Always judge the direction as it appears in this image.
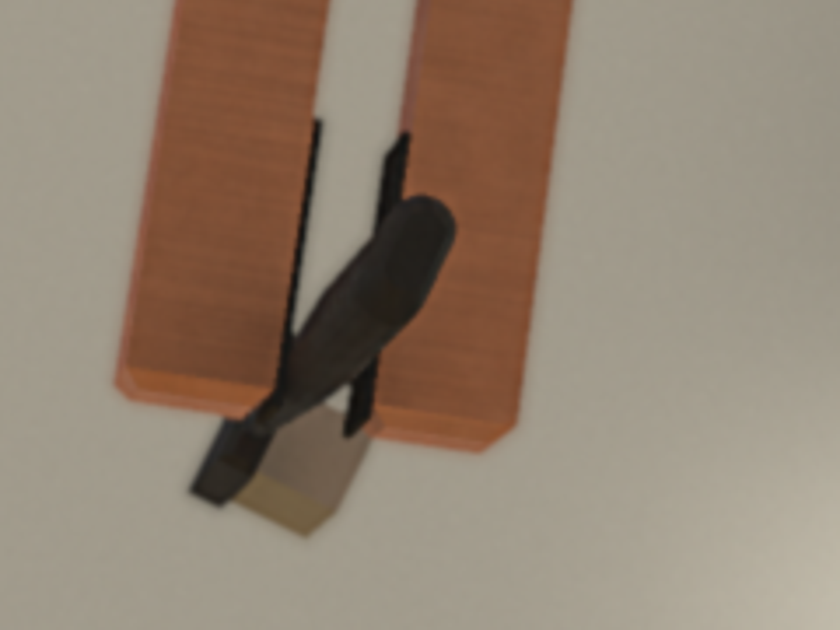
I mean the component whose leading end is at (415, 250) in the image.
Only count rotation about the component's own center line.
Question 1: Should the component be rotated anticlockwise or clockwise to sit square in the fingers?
Anticlockwise
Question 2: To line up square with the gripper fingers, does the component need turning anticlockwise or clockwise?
Anticlockwise
